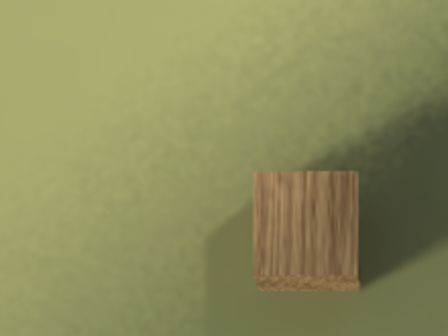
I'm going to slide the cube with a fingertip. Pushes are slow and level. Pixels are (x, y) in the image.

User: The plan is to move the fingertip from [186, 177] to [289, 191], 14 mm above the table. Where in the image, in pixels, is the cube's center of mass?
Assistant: [307, 232]

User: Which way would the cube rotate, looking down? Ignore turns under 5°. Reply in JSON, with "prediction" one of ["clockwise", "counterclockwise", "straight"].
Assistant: {"prediction": "clockwise"}
